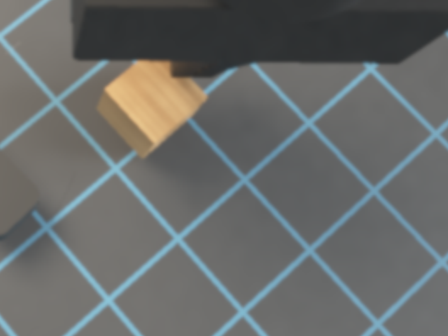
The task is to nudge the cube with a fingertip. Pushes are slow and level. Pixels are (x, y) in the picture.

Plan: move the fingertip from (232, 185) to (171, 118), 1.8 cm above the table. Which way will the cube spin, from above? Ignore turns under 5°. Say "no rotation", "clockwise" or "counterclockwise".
no rotation
